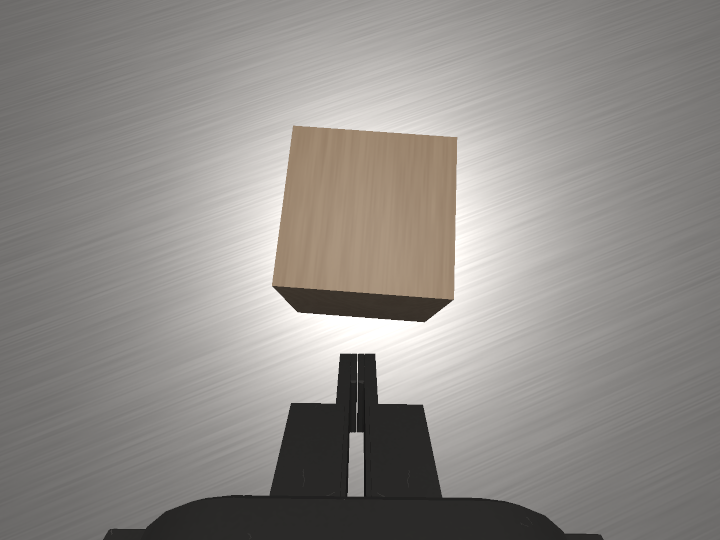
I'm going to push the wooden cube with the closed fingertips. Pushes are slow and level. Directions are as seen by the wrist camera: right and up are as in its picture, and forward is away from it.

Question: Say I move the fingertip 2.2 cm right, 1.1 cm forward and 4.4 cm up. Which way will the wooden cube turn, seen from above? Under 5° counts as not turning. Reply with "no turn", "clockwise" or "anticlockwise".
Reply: anticlockwise

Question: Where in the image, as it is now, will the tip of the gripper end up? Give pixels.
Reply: (422, 241)

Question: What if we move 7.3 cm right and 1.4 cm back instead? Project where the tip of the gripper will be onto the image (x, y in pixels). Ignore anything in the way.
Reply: (616, 390)

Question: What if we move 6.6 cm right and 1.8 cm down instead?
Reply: (566, 433)

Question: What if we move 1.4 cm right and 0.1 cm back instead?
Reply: (402, 378)
